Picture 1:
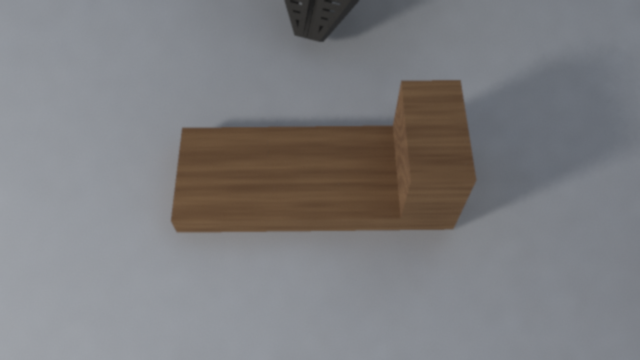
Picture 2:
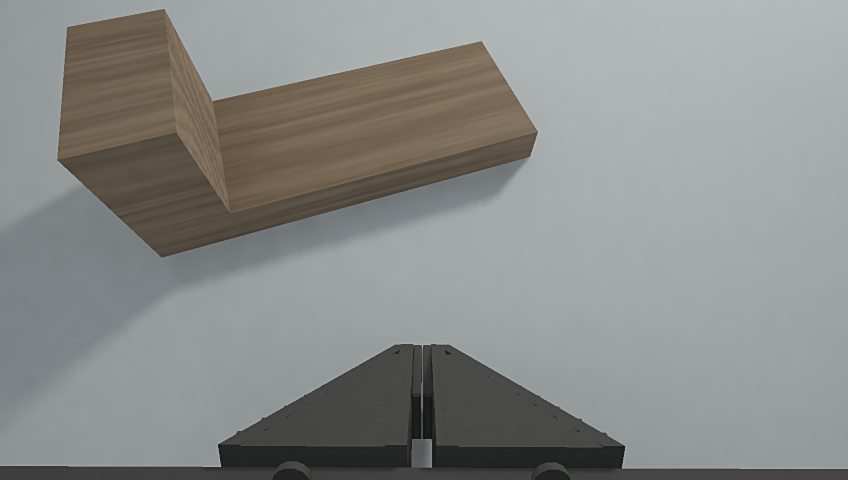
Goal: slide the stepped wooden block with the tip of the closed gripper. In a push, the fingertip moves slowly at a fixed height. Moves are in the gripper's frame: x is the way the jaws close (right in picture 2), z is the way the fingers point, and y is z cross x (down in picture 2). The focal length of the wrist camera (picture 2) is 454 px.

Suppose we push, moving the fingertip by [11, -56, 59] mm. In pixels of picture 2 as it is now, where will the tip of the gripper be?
[455, 117]

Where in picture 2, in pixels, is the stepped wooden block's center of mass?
[280, 133]

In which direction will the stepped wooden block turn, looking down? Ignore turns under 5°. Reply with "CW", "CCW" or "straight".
CCW
